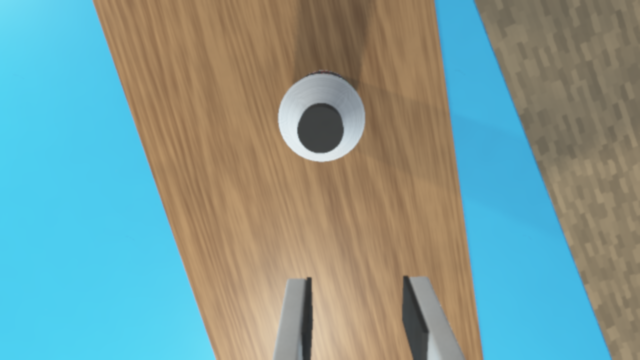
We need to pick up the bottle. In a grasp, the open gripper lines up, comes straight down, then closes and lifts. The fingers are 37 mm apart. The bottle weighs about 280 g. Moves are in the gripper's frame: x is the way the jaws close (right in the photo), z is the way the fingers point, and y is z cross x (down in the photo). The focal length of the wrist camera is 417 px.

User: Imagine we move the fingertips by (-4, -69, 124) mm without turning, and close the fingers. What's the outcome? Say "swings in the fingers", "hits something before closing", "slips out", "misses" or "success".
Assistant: hits something before closing

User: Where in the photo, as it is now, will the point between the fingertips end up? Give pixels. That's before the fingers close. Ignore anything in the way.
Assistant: (337, 100)

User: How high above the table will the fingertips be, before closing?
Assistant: 138 mm
